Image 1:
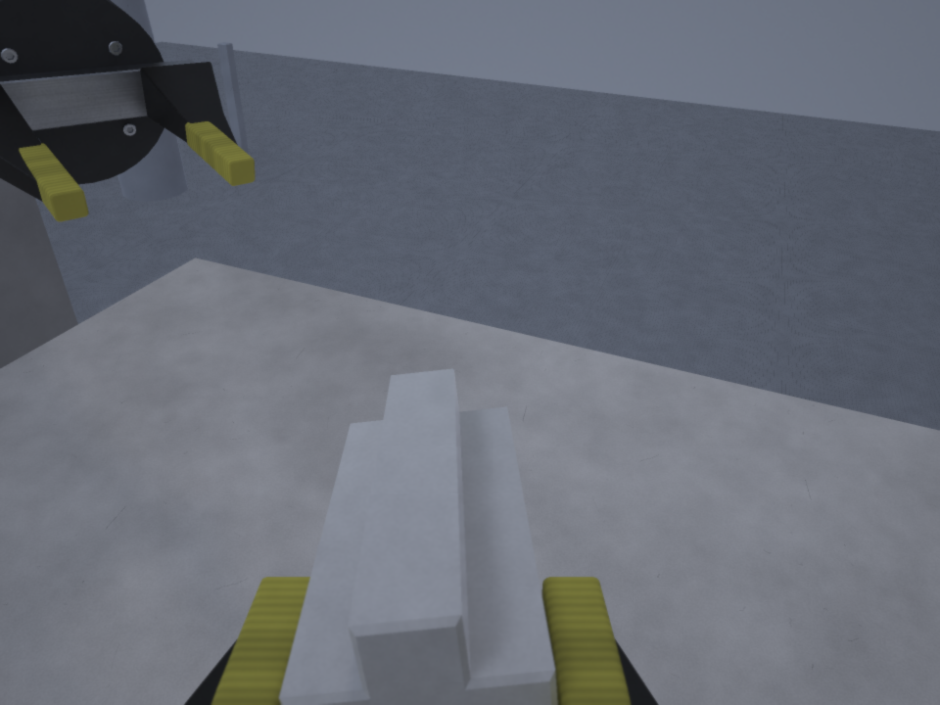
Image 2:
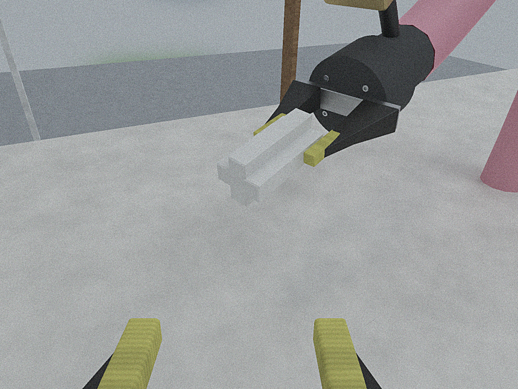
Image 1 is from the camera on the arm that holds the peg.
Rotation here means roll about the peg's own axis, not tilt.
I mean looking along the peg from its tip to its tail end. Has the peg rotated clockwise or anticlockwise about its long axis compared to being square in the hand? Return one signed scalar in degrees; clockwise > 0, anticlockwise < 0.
6.0

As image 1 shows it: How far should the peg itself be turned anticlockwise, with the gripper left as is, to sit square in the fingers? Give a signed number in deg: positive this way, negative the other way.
-6.0

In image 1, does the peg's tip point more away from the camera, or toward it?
away
